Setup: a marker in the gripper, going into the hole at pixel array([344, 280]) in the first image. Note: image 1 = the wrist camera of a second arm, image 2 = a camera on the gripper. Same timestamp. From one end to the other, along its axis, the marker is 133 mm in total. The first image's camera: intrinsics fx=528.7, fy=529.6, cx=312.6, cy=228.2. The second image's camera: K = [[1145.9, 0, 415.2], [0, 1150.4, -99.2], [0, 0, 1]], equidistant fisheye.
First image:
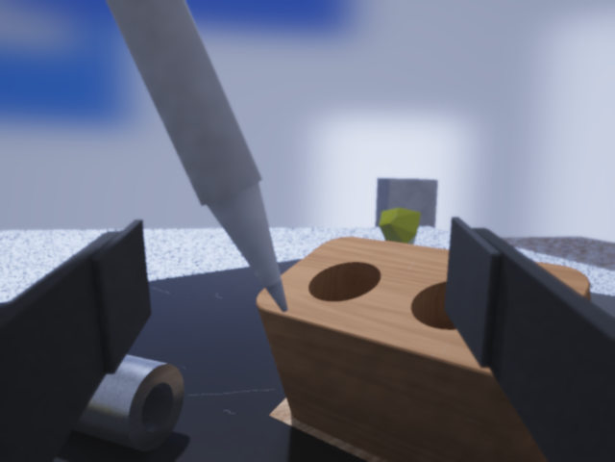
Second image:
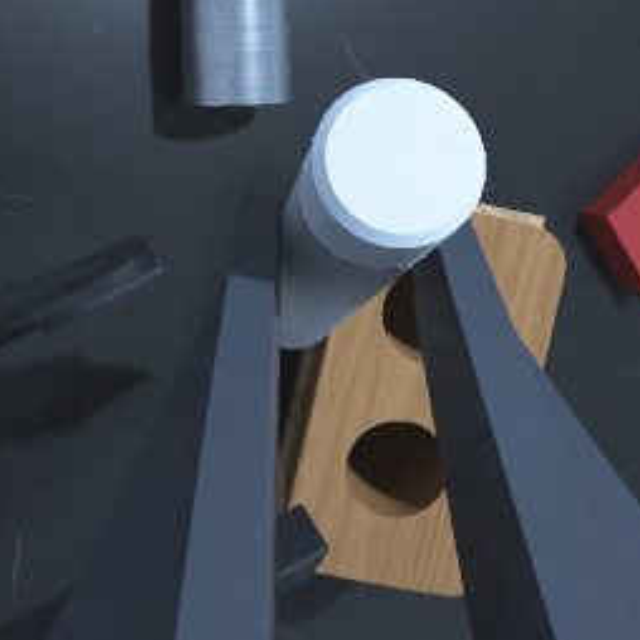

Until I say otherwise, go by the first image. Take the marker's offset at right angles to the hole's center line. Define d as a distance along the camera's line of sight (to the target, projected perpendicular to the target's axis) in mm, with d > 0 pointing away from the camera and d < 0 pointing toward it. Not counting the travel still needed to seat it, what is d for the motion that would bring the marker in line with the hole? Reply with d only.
26.4
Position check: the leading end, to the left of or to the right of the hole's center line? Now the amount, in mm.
left, 16.5 mm
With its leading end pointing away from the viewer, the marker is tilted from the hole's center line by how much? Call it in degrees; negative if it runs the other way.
-12
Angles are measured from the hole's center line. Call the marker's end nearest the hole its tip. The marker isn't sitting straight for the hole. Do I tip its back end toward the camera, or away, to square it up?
Toward
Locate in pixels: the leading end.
x=285, y=310
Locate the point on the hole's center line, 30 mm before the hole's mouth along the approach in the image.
x=321, y=183
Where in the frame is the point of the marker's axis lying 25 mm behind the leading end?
x=241, y=212
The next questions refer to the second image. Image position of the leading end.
x=279, y=324
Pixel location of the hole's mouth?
x=434, y=313
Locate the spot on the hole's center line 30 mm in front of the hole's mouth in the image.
x=453, y=334
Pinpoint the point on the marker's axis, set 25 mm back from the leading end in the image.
x=290, y=309
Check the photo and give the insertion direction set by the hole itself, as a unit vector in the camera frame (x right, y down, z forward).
[-0.10, 0.23, 0.97]
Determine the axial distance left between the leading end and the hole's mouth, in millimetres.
11.5 mm
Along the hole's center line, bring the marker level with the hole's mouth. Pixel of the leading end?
x=280, y=316
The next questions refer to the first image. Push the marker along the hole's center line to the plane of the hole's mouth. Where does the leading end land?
x=296, y=350
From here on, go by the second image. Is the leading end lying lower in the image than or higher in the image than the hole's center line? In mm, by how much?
lower, 0.5 mm
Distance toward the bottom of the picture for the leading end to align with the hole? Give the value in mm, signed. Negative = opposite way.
-0.5
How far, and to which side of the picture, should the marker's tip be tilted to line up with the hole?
5° to the right
